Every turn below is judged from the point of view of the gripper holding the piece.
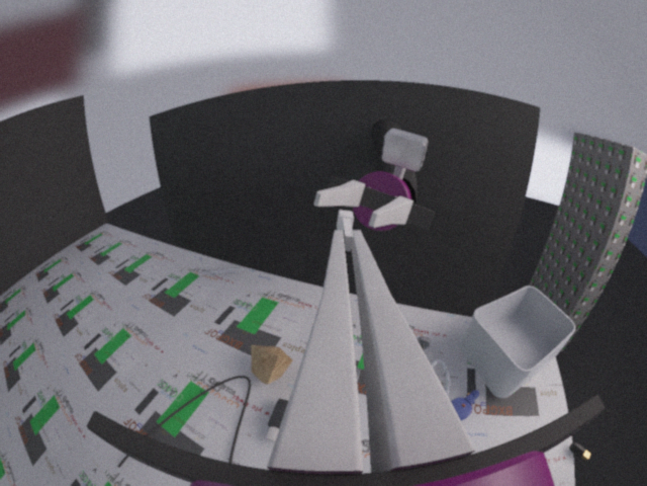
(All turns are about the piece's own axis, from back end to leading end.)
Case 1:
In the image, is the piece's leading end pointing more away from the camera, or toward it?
away
